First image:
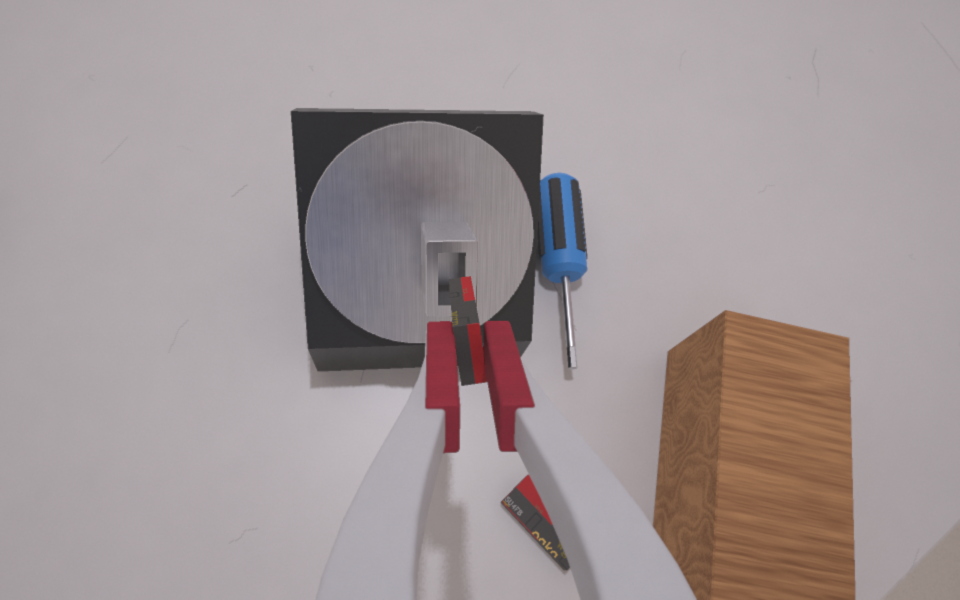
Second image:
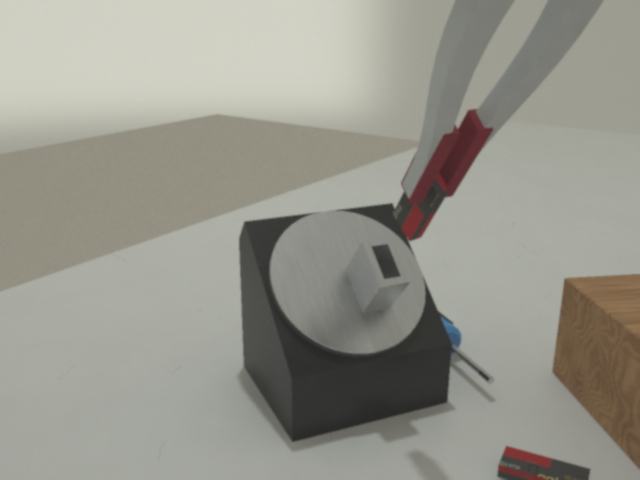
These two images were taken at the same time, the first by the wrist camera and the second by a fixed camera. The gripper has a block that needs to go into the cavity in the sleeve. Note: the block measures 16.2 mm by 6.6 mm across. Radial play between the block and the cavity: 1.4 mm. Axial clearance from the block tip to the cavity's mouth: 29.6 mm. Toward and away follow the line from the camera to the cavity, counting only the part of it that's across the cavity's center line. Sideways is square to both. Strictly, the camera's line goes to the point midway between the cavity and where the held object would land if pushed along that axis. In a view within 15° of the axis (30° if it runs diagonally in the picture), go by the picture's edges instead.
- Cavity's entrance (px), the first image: (451, 279)
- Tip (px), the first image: (463, 302)
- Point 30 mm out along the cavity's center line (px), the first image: (461, 309)
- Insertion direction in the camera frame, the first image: [-0.14, -0.34, 0.93]
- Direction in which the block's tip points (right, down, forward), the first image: [-0.07, -0.33, 0.94]
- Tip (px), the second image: (406, 225)
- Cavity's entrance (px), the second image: (386, 261)
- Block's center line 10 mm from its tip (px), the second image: (413, 213)
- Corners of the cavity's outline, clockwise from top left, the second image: (371, 246), (387, 243), (401, 276), (384, 279)
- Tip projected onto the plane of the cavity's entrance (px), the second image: (385, 257)
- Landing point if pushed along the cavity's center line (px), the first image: (453, 273)
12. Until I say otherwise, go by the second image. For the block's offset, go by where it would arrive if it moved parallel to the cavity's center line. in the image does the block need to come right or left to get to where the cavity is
right
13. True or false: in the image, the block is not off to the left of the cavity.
False
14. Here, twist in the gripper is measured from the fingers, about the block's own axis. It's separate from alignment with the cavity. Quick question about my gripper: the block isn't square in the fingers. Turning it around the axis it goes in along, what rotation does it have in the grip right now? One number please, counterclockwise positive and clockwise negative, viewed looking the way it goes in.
8°
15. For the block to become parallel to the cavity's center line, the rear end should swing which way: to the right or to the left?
Right
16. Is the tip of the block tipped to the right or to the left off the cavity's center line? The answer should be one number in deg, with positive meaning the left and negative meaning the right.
-3
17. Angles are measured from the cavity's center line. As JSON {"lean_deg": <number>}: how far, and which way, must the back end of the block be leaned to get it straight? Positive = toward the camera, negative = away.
{"lean_deg": -3}
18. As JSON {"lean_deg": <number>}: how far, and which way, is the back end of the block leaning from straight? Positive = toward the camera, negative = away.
{"lean_deg": 3}
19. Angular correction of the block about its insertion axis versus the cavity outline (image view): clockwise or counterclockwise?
clockwise
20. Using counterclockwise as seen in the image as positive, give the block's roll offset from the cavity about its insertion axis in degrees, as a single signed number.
8
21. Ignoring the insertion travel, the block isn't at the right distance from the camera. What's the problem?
It's too far from the camera.
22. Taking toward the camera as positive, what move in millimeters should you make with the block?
1.8 mm
